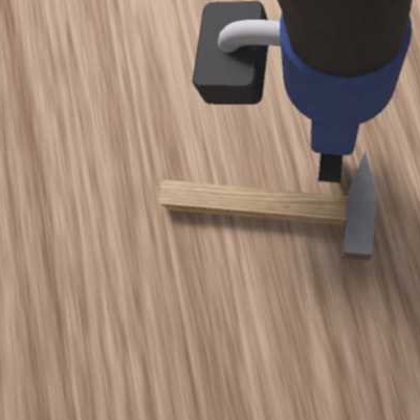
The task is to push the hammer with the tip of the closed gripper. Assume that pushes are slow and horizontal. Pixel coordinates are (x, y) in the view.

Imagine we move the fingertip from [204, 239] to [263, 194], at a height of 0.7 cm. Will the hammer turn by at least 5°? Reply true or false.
true
